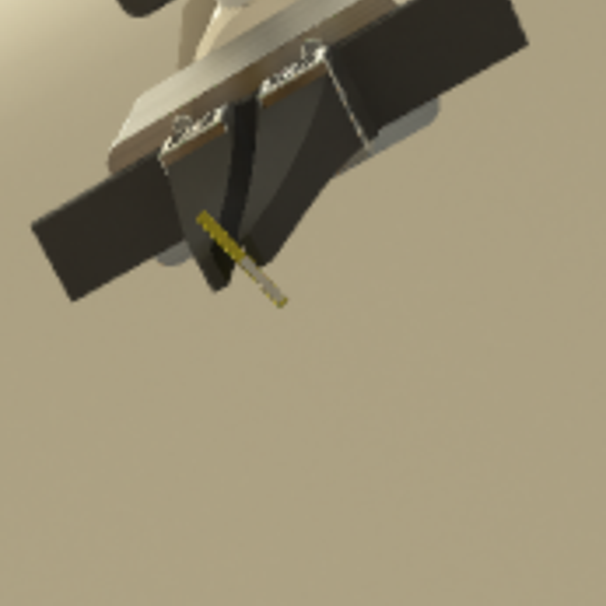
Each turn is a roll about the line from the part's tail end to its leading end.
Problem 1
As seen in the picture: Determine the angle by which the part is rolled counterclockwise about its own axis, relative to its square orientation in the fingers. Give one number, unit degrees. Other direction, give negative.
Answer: 17.7
